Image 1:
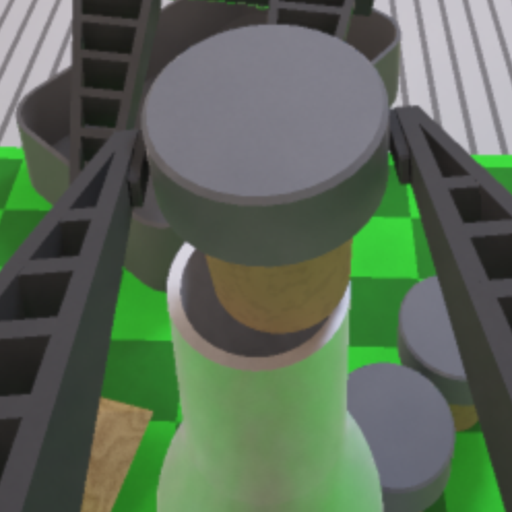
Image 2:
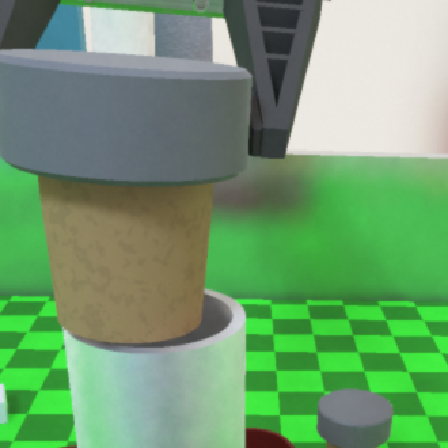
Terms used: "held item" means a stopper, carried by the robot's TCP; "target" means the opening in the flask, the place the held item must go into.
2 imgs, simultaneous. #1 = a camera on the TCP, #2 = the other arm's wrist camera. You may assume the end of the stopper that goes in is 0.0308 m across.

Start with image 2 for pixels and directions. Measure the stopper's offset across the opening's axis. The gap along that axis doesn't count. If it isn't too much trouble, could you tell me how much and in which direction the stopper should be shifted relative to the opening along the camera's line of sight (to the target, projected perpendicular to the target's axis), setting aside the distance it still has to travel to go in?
2.2 mm away from the camera
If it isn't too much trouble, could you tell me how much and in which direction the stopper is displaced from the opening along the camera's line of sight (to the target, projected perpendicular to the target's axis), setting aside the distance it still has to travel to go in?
2.2 mm toward the camera
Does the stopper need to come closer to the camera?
No.
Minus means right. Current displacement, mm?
4.9 mm
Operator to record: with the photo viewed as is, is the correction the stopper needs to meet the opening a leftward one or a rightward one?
Rightward
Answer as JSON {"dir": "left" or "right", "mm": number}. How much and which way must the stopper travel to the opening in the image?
{"dir": "right", "mm": 4.9}
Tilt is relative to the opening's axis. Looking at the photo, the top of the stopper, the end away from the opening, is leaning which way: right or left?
right
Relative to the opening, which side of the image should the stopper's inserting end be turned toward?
Right
